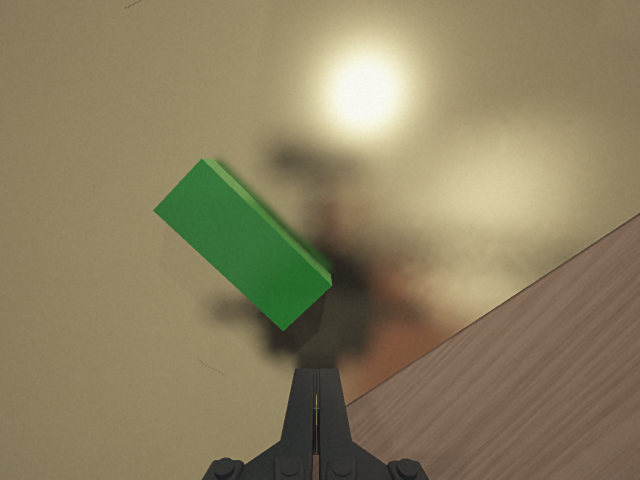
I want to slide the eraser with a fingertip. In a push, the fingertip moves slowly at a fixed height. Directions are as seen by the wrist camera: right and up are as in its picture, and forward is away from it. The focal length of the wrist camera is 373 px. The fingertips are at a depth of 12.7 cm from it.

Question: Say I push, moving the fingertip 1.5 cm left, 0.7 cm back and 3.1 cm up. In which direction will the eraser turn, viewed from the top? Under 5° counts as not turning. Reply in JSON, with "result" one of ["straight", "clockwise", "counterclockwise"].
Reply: {"result": "straight"}
